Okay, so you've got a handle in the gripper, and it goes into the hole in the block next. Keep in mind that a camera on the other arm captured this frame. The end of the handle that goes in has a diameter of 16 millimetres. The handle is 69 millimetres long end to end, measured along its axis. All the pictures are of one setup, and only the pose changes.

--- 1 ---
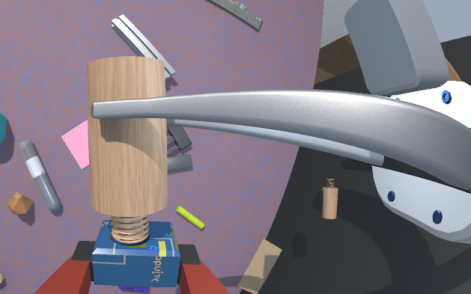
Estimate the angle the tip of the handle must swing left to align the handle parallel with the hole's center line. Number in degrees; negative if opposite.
2

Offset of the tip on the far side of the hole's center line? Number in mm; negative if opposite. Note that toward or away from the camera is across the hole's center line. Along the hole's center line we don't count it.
-0.1

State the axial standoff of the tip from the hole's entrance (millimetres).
0.5 mm

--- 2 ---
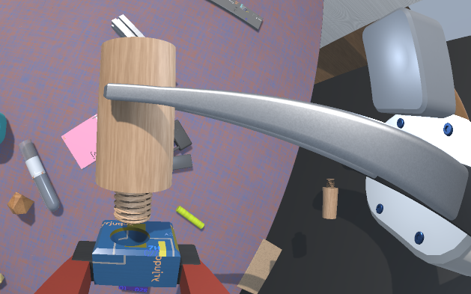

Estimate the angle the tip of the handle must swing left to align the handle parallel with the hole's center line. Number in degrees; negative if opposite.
-1

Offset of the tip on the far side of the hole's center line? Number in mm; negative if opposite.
2.4

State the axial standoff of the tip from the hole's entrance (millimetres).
8.0 mm

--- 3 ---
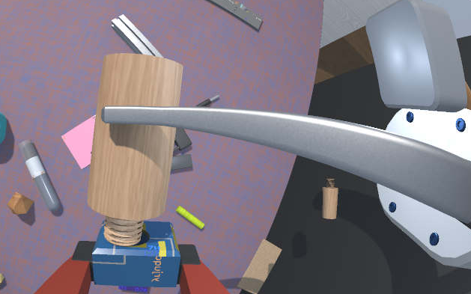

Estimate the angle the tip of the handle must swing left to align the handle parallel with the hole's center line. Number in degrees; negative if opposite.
-5

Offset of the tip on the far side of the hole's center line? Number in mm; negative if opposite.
-2.6

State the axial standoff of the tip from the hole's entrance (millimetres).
0.9 mm

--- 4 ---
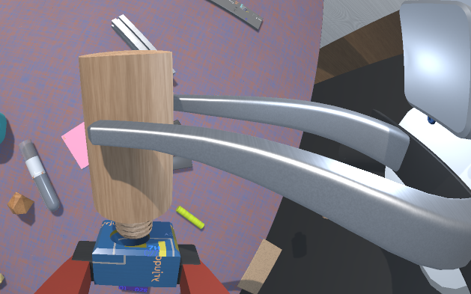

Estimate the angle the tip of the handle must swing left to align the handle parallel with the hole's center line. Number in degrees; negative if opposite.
3

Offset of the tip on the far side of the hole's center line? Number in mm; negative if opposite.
1.3

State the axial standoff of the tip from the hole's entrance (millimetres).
3.7 mm

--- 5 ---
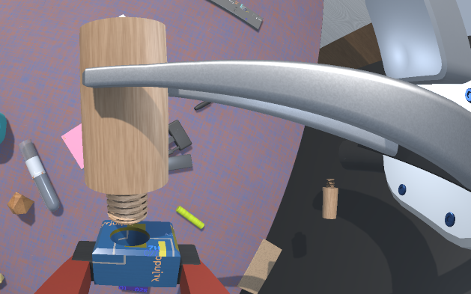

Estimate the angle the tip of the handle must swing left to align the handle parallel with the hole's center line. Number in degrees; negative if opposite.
2

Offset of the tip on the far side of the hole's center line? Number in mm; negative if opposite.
-4.4

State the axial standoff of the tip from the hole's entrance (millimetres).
11.7 mm

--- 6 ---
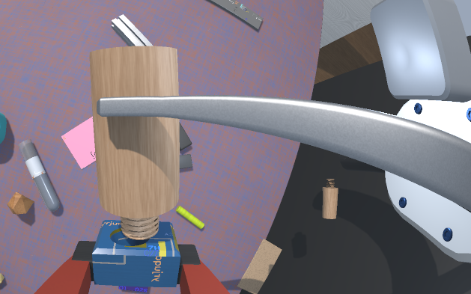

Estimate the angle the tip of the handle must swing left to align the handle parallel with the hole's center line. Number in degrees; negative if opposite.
3

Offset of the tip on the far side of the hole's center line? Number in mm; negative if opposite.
-1.2

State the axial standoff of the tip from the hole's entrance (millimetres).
4.0 mm
